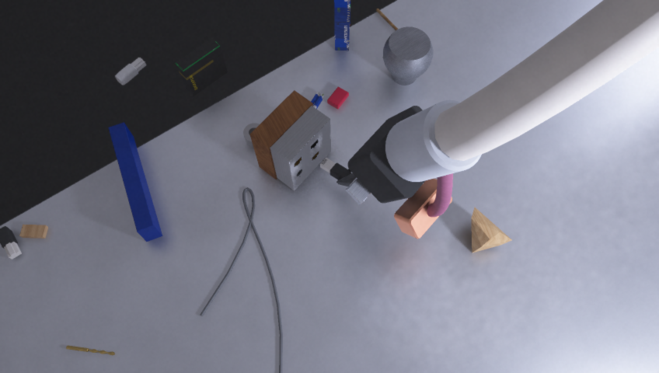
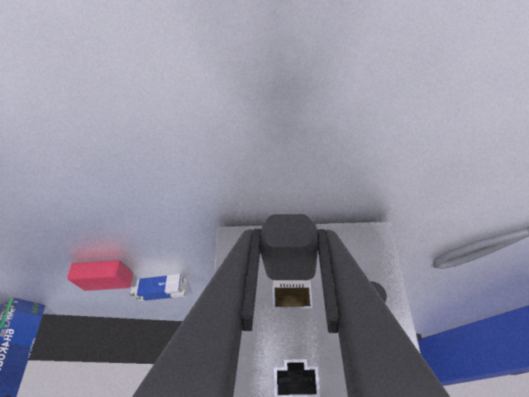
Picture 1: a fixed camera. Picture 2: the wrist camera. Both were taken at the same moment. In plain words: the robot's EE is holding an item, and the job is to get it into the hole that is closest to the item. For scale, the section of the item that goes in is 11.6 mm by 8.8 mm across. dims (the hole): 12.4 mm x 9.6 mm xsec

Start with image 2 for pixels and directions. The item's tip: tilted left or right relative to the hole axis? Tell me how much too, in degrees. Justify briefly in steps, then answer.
Tip at (291, 277)
30 mm back along its center line: (289, 242)
If it were straight, that would be at (293, 233)
The difference has a component of 4.1 px left
At about 3.83 px/mm, that's 4.1 / 3.83 = 1.1 mm
Its back end leans asin(1.1 / 30) = 2° that way, so its tip points right
Answer: right, 2°
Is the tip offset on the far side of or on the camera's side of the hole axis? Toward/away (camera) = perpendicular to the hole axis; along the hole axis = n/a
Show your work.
Image 2: tip at (291, 277), hole at (292, 296)
Image 1: tip at (323, 162), hole at (315, 155)
Let g be the gap along the axis, d the offset away from image 2's camera, and s the offset to the right in image 2
s ≈ -0.3 mm
In image 2 it looks 6.1 mm out along the axis: 0.33 g + 0.94 d = 6.1
In image 1 it looks 11.3 mm out along the axis: 0.95 g + 0.29 d - 0.14 s = 11.3
Solving: g = 11.1 mm, d = 2.6 mm
Answer: far side
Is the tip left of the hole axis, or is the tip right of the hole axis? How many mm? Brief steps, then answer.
Tip at (291, 277), hole at (292, 296)
Gap along the axis ≈ 11.2 mm
Pushed straight in, it lands at (291, 289)
Its miss has a component of 1.0 px left
Scale that way ≈ 2.84 px/mm
Offset = 1.0 / 2.84 = 0.4 mm
Answer: left, 0.4 mm
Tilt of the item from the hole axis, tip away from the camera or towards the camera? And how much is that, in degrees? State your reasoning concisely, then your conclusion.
If it were straight, the item would be seen about 22° from end-on
It's seen about 17° from end-on
Its back end leans 22 - 17 = 5° towards the camera, so its tip points away from the camera
Answer: away, 5°
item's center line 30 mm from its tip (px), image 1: (344, 175)
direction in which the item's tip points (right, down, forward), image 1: [-0.80, -0.51, 0.33]
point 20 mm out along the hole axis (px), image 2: (293, 274)
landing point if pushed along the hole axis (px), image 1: (315, 156)
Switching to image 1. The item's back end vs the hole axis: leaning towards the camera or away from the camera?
towards
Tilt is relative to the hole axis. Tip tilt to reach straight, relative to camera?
3° toward the camera.
